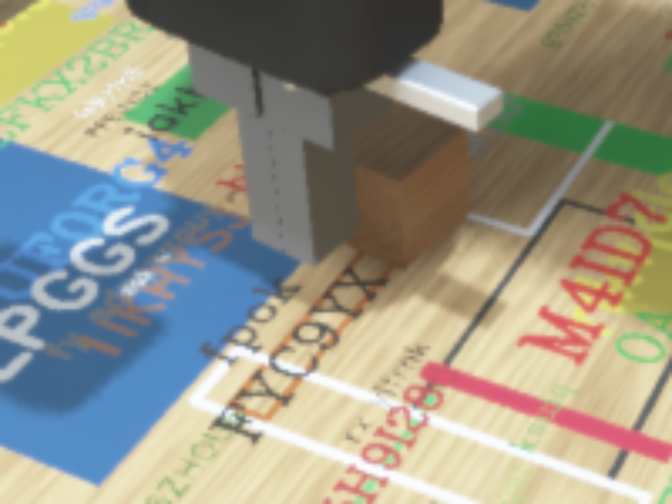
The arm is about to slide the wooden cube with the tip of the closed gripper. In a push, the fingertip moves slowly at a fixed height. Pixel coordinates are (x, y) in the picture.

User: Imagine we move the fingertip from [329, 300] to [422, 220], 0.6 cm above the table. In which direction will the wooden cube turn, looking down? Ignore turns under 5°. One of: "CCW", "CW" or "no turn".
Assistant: CCW
